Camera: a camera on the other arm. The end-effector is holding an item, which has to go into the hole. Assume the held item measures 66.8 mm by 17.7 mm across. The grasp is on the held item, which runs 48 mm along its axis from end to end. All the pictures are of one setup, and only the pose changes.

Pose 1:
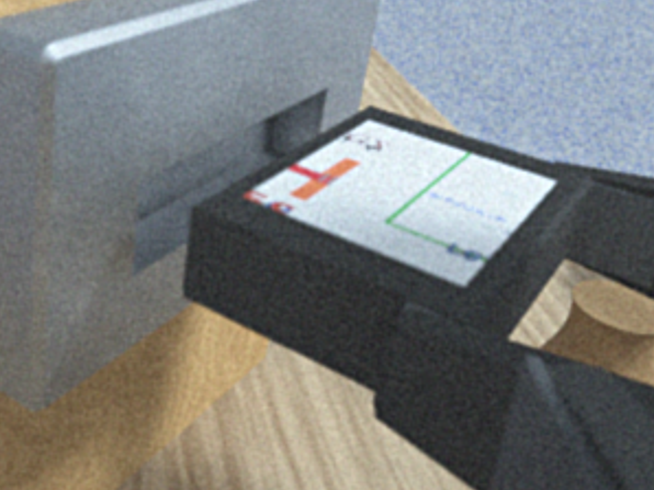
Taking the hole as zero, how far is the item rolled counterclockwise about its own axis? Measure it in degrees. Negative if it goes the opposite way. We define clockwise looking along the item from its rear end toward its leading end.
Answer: 0
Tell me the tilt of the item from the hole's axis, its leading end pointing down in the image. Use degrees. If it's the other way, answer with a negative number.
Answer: 0
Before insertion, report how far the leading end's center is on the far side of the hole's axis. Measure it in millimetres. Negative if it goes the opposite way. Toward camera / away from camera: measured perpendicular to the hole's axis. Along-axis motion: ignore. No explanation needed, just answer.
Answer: 0
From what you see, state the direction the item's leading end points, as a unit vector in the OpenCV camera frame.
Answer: [-0.79, -0.32, 0.52]

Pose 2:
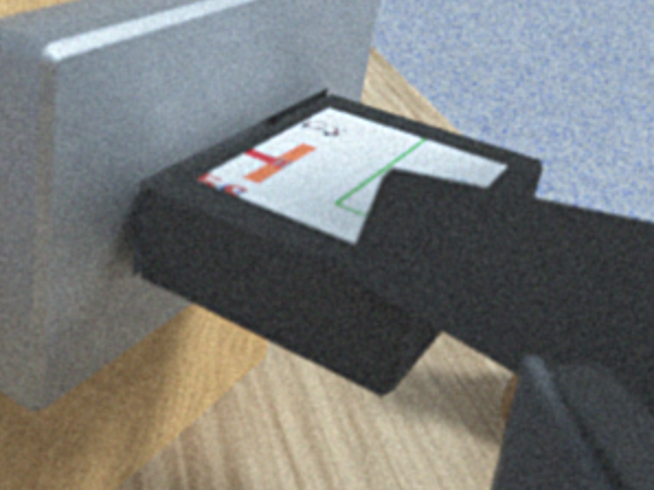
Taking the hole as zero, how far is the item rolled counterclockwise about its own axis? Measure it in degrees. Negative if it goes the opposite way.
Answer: 0
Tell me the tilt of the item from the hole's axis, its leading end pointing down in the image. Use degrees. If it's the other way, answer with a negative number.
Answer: 0
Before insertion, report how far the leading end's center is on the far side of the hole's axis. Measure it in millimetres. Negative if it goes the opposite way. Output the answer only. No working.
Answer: -1
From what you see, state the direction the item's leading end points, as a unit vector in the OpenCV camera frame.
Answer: [-0.79, -0.32, 0.52]

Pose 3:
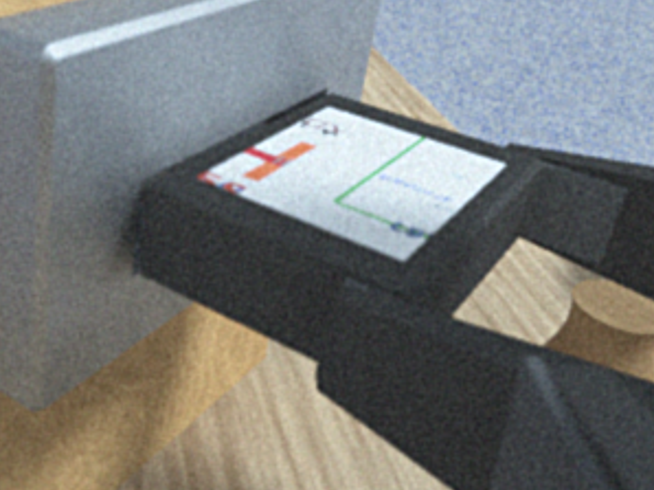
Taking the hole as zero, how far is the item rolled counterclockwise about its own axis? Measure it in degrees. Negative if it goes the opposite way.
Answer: 0
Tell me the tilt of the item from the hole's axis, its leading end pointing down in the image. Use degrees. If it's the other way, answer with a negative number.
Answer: 0
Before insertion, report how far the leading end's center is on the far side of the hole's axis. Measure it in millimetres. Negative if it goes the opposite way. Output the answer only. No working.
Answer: 0
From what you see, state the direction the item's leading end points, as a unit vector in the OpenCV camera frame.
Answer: [-0.79, -0.32, 0.52]

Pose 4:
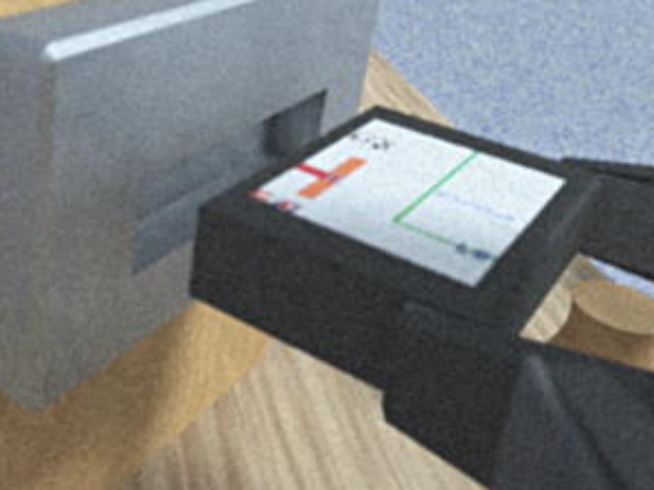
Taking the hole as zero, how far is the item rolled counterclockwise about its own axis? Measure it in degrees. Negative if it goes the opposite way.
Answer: 0
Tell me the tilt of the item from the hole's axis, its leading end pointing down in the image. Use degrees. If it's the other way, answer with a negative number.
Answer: 0
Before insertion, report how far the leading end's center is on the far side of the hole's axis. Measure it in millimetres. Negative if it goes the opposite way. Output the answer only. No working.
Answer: 0
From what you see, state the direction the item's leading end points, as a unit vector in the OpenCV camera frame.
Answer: [-0.79, -0.32, 0.52]

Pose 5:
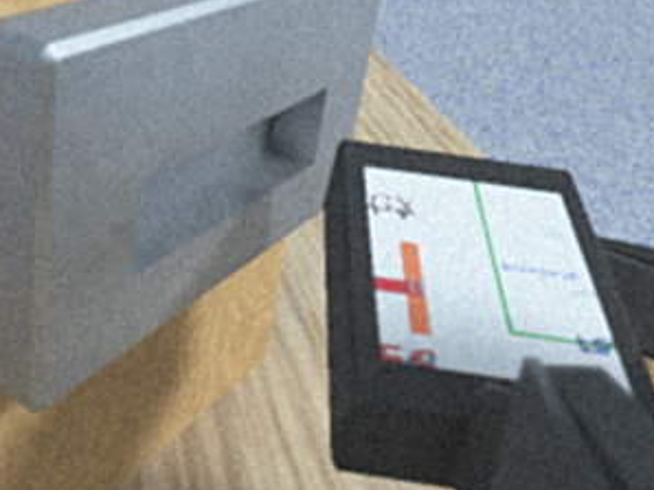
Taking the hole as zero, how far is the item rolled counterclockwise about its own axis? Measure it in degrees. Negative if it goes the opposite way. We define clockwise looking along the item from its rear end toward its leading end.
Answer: 12
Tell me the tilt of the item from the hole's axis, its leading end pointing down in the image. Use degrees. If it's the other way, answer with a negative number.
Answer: 14
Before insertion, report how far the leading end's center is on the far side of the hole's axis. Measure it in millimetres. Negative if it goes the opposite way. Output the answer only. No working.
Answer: -2
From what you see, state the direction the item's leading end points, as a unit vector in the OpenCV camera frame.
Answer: [-0.99, -0.14, 0.05]

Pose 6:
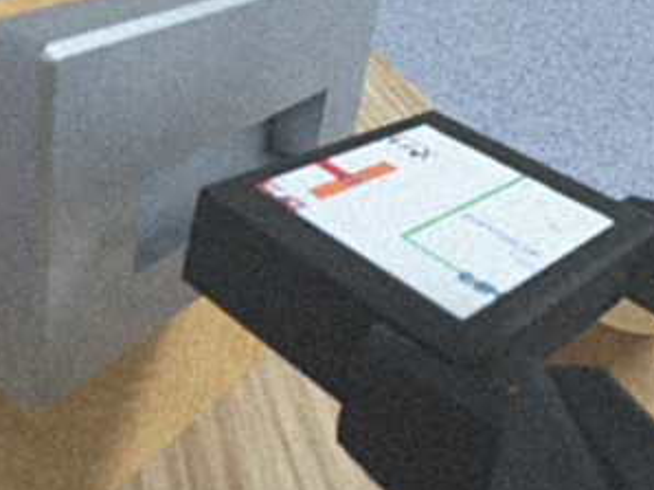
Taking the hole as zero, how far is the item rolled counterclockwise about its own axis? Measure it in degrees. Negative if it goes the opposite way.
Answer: 0
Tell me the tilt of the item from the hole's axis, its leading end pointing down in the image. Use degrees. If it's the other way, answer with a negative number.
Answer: -10
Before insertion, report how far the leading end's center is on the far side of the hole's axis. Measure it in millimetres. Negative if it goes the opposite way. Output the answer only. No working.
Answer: -5
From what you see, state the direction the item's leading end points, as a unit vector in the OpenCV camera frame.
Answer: [-0.66, -0.46, 0.60]

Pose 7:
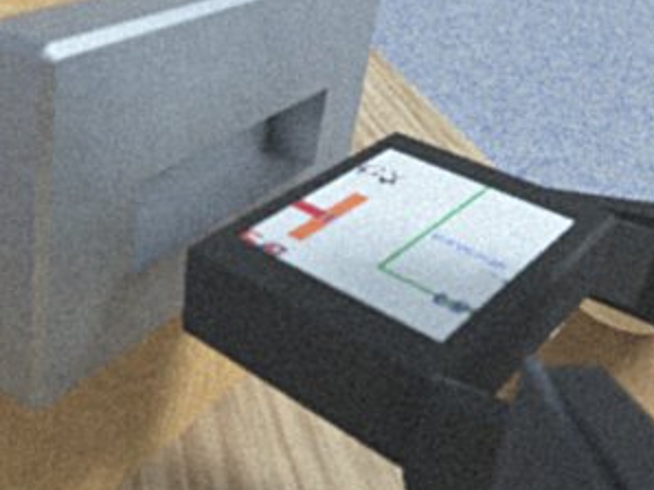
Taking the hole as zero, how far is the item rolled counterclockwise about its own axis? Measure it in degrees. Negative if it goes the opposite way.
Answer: 4
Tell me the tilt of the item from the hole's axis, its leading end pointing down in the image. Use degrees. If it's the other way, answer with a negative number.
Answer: -3
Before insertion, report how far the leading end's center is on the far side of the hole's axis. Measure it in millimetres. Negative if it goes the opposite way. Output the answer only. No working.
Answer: 4
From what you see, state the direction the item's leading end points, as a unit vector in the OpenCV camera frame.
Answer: [-0.72, -0.35, 0.60]

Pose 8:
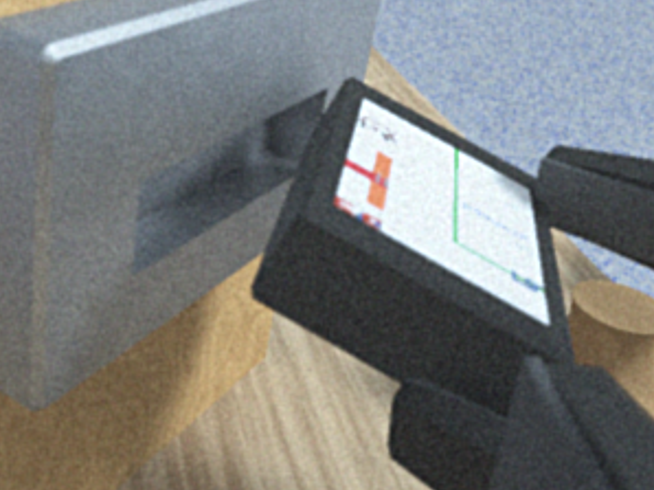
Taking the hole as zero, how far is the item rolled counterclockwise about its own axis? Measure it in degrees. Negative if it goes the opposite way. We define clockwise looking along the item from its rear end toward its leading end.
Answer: -2
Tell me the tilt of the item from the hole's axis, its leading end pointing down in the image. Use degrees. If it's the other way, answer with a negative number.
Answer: -9
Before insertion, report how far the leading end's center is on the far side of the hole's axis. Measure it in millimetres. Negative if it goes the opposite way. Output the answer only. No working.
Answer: -3
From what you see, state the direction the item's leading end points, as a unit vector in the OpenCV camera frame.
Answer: [-0.87, -0.49, 0.07]
